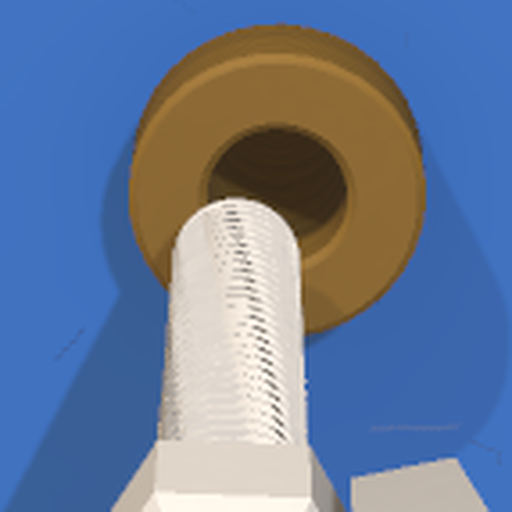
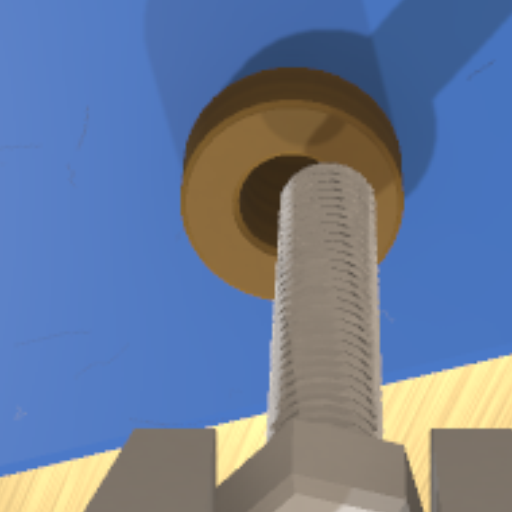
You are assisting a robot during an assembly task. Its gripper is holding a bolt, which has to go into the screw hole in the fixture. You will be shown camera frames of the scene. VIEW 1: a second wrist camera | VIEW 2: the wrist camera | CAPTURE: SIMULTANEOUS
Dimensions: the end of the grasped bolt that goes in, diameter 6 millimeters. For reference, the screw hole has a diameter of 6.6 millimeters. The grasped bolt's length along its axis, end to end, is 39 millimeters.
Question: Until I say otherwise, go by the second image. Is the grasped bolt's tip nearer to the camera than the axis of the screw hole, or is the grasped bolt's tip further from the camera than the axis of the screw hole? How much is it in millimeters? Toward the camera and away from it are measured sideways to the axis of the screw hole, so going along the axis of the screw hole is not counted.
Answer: 1 mm nearer
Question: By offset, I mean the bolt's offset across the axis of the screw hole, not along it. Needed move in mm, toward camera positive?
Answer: -1 mm
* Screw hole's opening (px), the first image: (277, 199)
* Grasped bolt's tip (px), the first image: (236, 257)
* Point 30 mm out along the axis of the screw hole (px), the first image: (274, 448)
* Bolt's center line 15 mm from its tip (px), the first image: (233, 376)
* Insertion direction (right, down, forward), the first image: [0.02, -0.19, 0.98]
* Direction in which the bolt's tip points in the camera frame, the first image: [0.01, -0.19, 0.98]
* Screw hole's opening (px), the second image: (291, 205)
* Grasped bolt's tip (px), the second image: (327, 204)
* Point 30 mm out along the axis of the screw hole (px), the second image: (284, 470)
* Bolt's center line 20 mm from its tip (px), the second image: (325, 371)
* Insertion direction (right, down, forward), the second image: [0.00, -0.32, 0.95]
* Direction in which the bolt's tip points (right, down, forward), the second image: [0.01, -0.32, 0.95]
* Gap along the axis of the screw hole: 3 mm
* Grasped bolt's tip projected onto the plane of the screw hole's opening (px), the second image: (327, 184)
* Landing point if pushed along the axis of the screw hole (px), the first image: (237, 237)
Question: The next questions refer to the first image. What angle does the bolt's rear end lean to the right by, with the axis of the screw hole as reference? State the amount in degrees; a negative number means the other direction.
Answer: 0
